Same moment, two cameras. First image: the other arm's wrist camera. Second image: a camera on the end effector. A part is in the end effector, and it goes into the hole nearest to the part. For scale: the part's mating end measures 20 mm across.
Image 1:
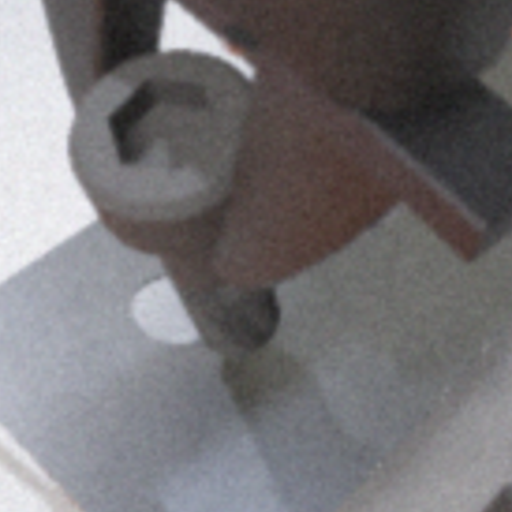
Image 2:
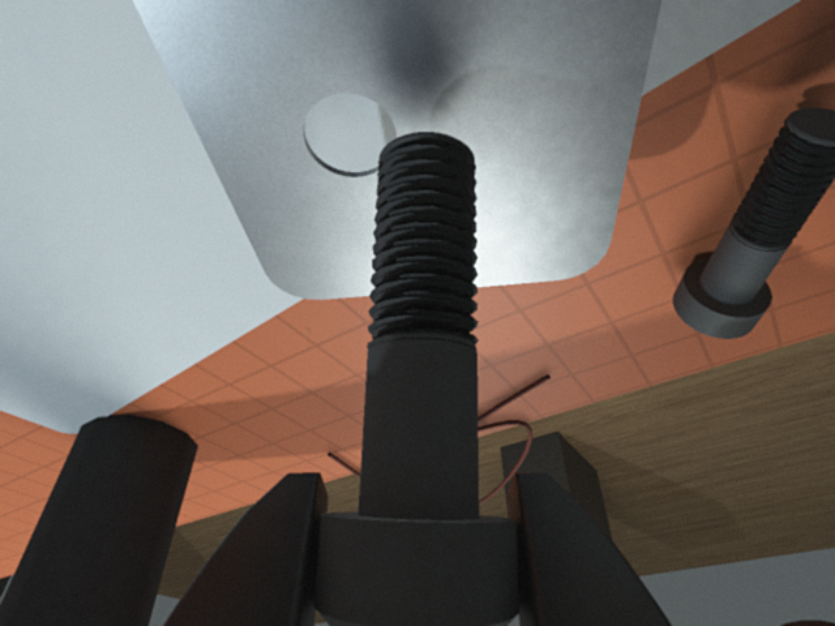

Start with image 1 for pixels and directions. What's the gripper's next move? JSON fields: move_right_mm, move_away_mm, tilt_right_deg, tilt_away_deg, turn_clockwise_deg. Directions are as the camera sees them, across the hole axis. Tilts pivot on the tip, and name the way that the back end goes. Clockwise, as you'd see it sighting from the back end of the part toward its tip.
{"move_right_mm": -15.1, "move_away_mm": 8.0, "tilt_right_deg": 15, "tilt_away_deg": 16, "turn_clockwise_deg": 0}
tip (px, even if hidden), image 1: (237, 318)
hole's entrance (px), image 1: (174, 307)
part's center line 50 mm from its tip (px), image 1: (199, 218)
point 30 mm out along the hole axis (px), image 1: (190, 230)
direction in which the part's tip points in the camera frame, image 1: [0.25, 0.44, 0.86]
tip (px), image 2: (426, 160)
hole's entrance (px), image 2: (350, 138)
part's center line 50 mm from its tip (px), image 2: (421, 411)
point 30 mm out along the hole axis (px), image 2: (337, 227)
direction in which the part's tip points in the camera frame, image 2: [0.03, -0.95, 0.32]
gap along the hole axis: 13.6 mm
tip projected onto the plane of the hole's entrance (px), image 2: (426, 124)
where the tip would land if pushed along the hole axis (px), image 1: (228, 349)
